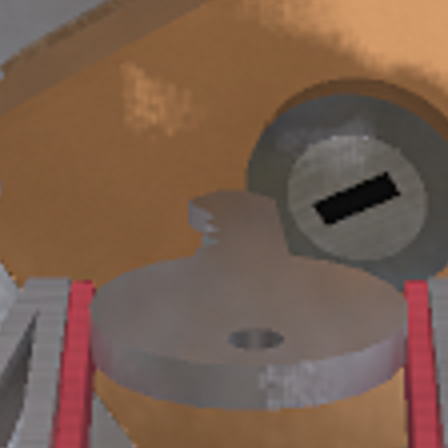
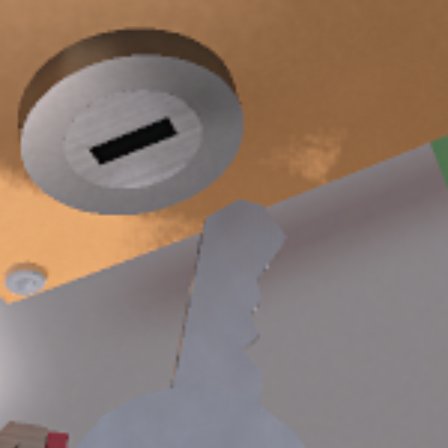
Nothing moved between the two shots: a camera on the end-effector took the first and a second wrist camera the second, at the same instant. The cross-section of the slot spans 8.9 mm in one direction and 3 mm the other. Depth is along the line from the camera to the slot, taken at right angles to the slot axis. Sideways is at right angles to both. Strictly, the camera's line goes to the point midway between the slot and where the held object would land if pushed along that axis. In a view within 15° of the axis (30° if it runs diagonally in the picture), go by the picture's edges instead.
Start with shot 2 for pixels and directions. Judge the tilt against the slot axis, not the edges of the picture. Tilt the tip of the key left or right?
Left

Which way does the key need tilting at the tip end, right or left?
Left

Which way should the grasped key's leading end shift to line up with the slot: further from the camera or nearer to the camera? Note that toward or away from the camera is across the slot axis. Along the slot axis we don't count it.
Nearer

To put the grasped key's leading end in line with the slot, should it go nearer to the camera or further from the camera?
Nearer

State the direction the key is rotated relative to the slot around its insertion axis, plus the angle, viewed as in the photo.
clockwise, 32°

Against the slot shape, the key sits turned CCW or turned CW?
CW

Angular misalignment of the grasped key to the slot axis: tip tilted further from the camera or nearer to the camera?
Nearer
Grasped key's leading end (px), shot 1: [229, 202]
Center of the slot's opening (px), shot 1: [356, 199]
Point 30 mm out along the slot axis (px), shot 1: [289, 365]
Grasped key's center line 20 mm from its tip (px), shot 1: [240, 268]
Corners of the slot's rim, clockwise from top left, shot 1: [311, 203], [387, 171], [401, 195], [326, 226]
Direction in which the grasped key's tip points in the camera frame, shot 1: [-0.07, -0.41, 0.91]
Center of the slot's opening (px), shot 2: [133, 141]
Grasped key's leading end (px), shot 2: [248, 207]
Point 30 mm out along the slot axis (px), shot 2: [181, 390]
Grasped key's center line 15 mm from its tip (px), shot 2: [225, 339]
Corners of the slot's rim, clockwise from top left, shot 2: [88, 148], [167, 116], [178, 134], [99, 165]
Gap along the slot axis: 7 mm
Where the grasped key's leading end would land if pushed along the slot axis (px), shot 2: [233, 156]
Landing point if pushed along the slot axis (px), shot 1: [248, 168]

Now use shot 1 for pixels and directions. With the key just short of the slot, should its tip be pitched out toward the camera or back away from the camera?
Out toward the camera

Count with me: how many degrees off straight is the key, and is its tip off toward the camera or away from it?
18 degrees, away from the camera.
